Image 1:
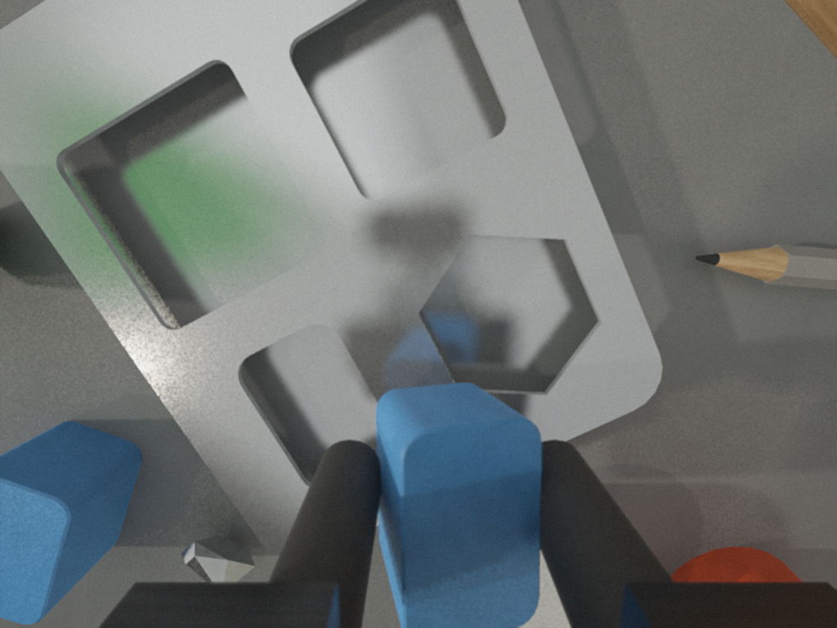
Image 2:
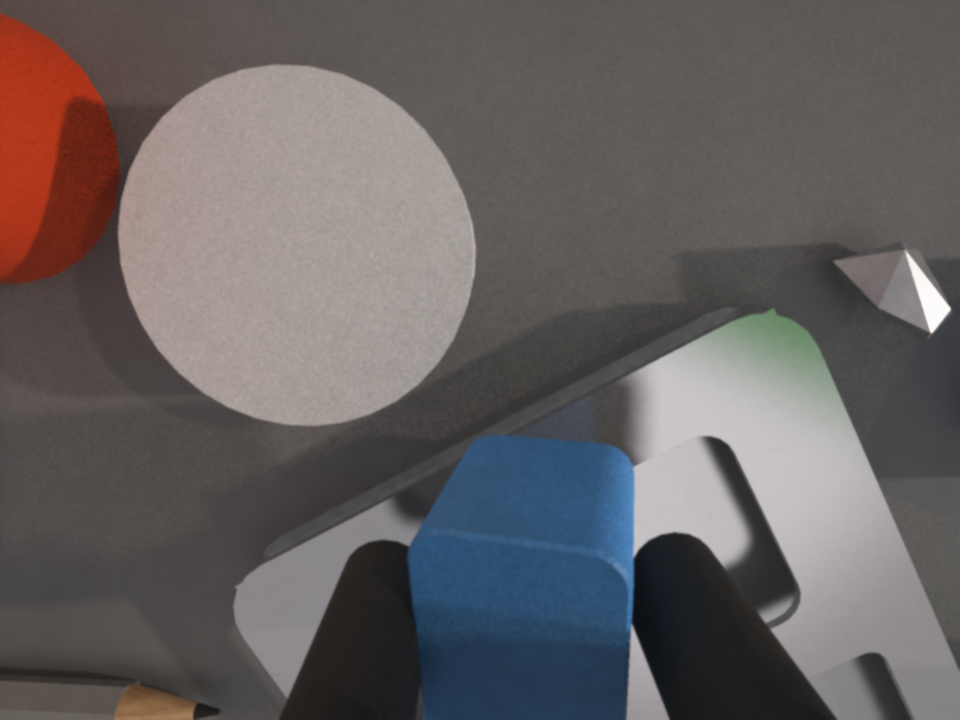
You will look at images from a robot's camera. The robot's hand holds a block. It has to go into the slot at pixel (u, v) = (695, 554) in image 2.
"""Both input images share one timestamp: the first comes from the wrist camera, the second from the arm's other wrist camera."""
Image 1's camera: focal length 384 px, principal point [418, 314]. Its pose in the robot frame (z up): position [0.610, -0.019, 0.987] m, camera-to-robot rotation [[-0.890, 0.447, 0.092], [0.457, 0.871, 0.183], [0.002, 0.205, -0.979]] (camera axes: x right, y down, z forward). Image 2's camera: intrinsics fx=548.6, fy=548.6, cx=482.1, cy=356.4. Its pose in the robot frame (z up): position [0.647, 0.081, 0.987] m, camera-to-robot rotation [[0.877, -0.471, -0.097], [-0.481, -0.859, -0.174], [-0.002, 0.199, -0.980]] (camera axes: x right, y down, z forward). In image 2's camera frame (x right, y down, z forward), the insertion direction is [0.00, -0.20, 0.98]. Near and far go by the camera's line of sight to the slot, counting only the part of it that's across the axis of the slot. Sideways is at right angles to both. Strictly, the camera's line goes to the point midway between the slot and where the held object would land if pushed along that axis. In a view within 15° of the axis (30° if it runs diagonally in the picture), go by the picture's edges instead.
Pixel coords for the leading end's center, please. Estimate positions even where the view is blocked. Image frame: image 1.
[432, 467]

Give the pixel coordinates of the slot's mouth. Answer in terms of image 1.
[320, 411]

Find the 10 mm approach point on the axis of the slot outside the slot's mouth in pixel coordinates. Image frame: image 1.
[309, 430]

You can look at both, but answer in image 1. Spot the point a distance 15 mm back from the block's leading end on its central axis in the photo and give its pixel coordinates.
[453, 501]

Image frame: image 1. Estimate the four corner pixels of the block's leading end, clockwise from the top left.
[377, 392], [480, 382], [481, 534], [381, 555]

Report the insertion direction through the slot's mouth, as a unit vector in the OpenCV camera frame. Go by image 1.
[0.00, -0.21, 0.98]

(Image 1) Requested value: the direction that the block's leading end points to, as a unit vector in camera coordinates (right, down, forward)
[-0.26, -0.08, 0.96]

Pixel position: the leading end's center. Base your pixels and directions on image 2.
[547, 547]

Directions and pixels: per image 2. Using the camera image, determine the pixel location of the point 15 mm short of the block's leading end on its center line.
[532, 612]

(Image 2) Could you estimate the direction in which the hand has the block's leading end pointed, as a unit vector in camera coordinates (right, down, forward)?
[0.26, -0.31, 0.91]

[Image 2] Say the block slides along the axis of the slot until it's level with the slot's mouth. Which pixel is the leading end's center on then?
[541, 514]

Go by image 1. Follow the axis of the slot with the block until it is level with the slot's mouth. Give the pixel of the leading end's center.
[430, 442]

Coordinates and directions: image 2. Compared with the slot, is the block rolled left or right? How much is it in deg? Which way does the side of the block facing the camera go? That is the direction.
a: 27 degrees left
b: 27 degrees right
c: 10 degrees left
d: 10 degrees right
b

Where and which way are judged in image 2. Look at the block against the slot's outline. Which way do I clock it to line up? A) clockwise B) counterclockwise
B

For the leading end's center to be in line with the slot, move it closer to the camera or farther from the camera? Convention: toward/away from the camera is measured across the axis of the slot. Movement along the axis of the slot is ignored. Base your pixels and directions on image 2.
farther

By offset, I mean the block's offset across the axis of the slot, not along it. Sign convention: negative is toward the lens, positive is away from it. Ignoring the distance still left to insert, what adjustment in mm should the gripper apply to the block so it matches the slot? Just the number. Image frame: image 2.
20

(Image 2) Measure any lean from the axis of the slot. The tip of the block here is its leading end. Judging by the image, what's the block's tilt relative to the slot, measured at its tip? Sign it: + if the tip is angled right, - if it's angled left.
17°

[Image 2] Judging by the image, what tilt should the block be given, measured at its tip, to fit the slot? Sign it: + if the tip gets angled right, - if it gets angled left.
-17°

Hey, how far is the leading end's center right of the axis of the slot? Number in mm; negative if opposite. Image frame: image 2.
-23

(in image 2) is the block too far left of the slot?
yes

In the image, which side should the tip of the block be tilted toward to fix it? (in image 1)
Right

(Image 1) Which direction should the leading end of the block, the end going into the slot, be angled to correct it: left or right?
right
